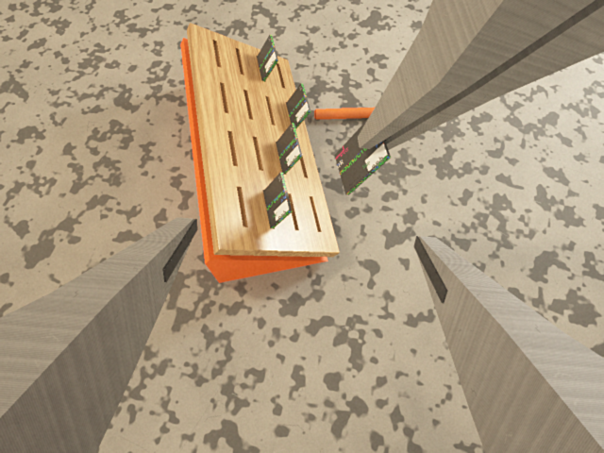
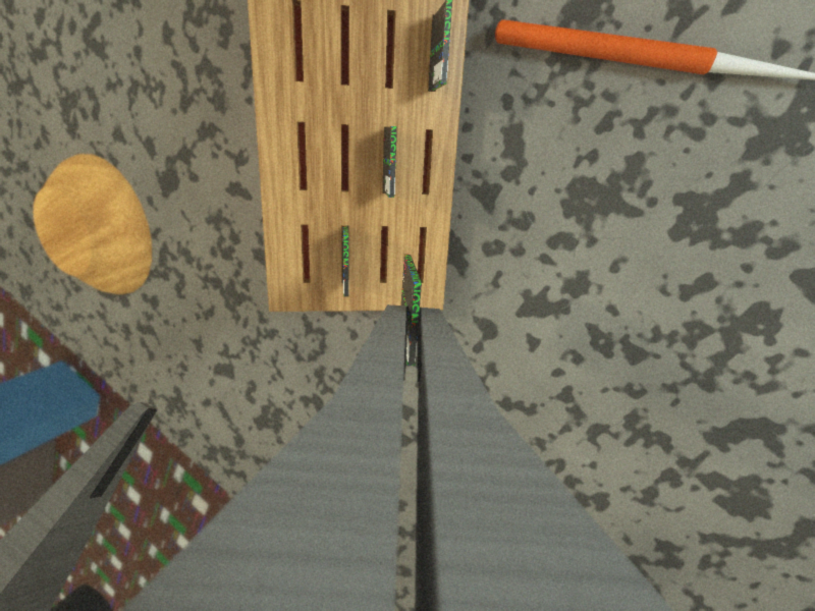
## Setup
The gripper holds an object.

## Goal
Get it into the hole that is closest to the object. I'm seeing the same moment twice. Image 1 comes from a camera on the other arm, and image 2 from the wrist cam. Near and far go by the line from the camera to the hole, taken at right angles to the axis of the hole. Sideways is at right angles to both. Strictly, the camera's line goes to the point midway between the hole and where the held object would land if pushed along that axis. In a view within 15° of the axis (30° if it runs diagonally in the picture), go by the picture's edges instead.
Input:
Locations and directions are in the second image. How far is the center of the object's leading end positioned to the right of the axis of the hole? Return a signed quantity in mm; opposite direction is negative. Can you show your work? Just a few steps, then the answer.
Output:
Leading end at (405,288), hole at (384,255)
Gap along the axis ≈ 42.2 mm
Pushed straight in, it lands at (390,257)
Its miss has a component of 4.9 px to the right
Scale that way ≈ 2.33 px/mm
Offset = 4.9 / 2.33 = 2.1 mm
Answer: 2.1
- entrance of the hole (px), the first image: (292,211)
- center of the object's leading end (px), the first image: (341,174)
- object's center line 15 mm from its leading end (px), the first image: (358,157)
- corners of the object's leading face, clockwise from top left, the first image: (334,155), (337,155), (348,195), (345,195)
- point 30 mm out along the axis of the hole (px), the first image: (322,184)
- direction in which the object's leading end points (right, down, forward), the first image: [-0.48, 0.45, 0.76]
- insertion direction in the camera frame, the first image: [-0.54, 0.44, 0.72]
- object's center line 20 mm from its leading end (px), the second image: (410,310)
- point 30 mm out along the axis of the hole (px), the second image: (392,275)
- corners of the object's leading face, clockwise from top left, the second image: (404,253), (410,254), (405,321), (399,321)
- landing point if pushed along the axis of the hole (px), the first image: (297,213)
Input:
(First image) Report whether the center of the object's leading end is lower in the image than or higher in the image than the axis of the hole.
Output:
lower
